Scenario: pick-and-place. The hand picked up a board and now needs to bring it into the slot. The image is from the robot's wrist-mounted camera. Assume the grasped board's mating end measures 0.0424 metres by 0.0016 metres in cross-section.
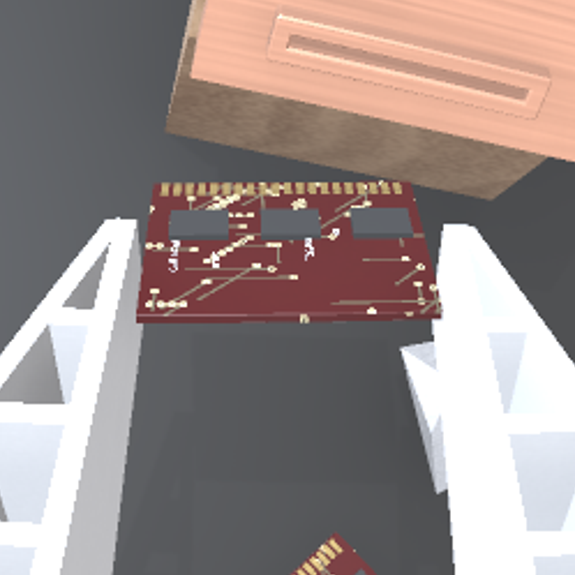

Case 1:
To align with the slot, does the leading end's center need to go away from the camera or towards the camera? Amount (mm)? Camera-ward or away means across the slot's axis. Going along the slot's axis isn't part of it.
10.3 mm towards
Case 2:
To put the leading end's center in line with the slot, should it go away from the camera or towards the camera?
towards
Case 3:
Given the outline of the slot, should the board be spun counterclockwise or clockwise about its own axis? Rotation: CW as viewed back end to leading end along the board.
clockwise
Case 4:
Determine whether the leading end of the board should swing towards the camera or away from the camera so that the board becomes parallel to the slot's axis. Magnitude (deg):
6.5° towards
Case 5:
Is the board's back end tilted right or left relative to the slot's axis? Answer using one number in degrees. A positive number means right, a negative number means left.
3.4
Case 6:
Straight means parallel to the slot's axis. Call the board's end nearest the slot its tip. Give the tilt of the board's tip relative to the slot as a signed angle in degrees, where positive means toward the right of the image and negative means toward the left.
-3.4°
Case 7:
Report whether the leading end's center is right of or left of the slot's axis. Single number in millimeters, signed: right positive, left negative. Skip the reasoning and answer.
-22.9
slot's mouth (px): (412, 70)
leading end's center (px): (282, 185)
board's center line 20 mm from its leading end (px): (286, 254)
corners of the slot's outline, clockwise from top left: (292, 36), (529, 92), (524, 102), (288, 48)
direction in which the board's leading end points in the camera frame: [-0.05, -0.50, 0.87]
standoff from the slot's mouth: 17.3 mm
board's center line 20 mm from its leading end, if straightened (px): (280, 267)
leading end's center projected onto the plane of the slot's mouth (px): (284, 126)
